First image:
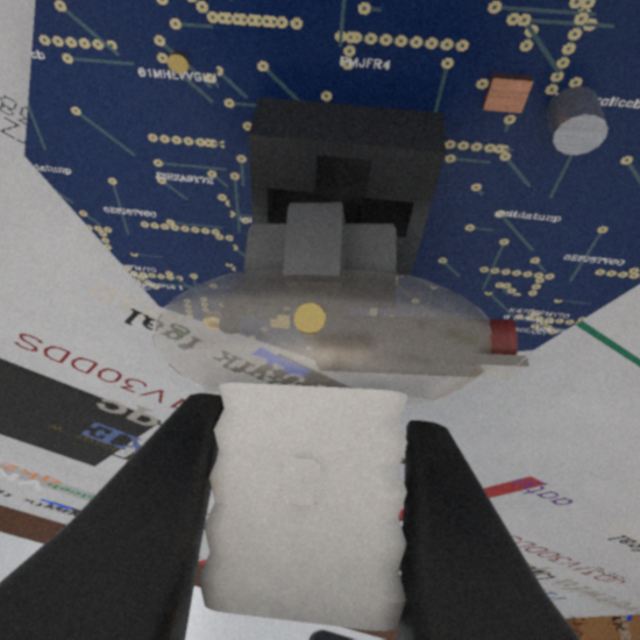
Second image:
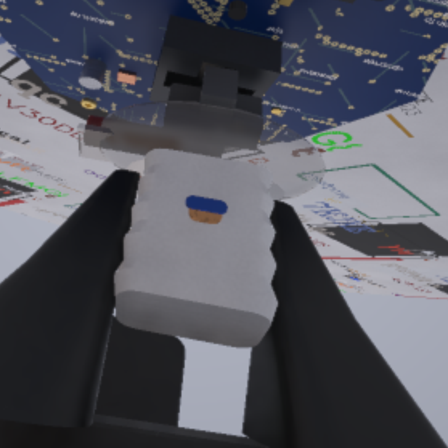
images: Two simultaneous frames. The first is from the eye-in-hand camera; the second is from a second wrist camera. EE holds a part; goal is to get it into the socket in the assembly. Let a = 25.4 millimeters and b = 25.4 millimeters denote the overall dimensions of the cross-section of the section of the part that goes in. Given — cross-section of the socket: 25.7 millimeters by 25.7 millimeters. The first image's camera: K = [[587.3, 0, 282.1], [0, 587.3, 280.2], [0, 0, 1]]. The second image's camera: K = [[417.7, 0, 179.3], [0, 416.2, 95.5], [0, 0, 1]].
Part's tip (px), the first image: [323, 233]
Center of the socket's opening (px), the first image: [337, 213]
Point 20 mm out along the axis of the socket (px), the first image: [328, 302]
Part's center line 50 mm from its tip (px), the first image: [306, 538]
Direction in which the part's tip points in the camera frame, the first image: [0.07, -0.94, 0.32]
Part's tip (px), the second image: [214, 100]
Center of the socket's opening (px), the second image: [208, 88]
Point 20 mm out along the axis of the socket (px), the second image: [199, 152]
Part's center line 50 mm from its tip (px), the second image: [195, 270]
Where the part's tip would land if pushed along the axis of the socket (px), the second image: [216, 88]
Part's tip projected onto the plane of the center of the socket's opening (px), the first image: [325, 216]
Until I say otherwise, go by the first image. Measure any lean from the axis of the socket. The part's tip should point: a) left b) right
b
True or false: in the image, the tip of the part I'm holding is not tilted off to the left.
False
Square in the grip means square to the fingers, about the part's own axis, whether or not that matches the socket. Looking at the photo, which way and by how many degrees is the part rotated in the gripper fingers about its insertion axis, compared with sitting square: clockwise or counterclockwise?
counterclockwise, 7°
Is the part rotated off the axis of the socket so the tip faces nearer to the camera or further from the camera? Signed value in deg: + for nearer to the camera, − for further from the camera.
+19
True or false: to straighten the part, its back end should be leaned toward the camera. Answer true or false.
true
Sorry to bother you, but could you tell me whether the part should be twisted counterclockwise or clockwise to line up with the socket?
Clockwise
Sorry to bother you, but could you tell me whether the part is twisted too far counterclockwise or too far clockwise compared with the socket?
Counterclockwise
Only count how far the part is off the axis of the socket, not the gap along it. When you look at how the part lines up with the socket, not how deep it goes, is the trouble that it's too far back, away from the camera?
Yes
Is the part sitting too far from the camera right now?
Yes
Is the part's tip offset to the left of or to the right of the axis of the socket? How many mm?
Left, 2.1 mm
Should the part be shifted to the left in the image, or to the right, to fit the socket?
It should be shifted to the right.
